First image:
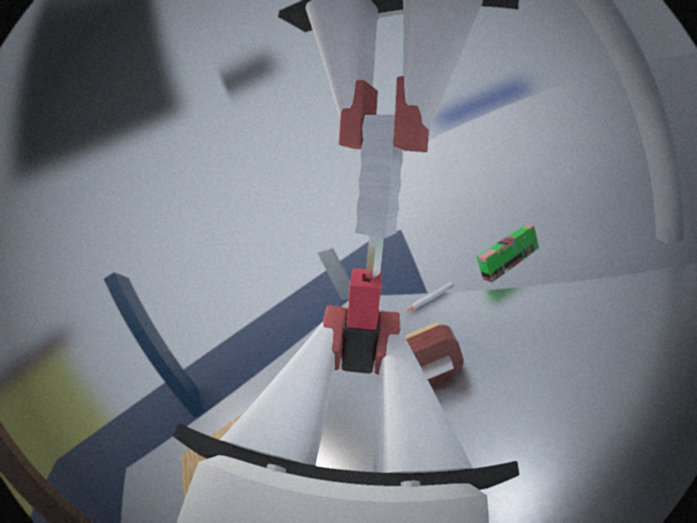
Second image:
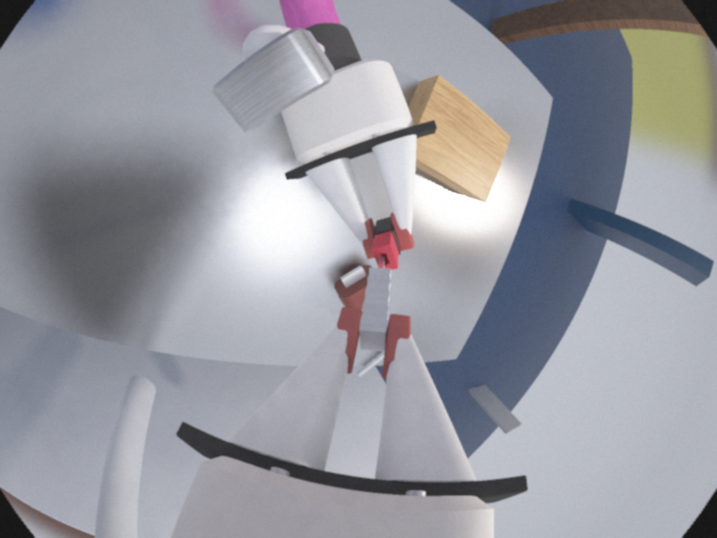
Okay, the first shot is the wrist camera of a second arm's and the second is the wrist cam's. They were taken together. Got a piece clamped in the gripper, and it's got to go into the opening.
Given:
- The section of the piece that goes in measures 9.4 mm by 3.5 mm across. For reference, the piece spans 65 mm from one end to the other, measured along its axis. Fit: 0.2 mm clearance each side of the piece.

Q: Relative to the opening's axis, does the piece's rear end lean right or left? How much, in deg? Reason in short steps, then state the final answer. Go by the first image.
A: Tip at [372, 276]
50 mm back along its center line: [383, 154]
If it were straight, that would be at [382, 154]
The difference has a component of 0.6 px right
At about 2.59 px/mm, that's 0.6 / 2.59 = 0.2 mm
Its rear end leans asin(0.2 / 50) = 0° that way
=> 0 deg
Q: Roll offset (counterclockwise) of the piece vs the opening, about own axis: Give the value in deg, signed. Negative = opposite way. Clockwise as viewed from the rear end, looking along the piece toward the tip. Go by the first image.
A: -20
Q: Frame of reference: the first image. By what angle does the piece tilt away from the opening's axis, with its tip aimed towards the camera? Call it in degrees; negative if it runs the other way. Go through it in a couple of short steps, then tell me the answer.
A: If it were straight, the piece would be seen about 68° from end-on
It's seen about 71° from end-on
Its rear end leans 71 - 68 = 3° farther from the camera, so its tip points closer to the camera
=> 3
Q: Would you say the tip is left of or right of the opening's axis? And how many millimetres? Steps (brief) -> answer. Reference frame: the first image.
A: Tip at [372, 276], opening at [366, 277]
Gap along the axis ≈ 0.5 mm
Pushed straight in, it lands at [372, 277]
Its miss has a component of 5.7 px right
Scale that way ≈ 2.37 px/mm
Offset = 5.7 / 2.37 = 2.4 mm
=> 2.4 mm right
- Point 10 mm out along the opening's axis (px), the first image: [368, 255]
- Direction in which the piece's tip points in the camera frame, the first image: [-0.07, 0.96, 0.28]
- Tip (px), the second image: [381, 261]
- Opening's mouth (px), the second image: [385, 258]
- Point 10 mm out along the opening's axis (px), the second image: [384, 267]
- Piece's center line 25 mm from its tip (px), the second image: [379, 286]
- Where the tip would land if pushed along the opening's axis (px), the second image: [381, 260]
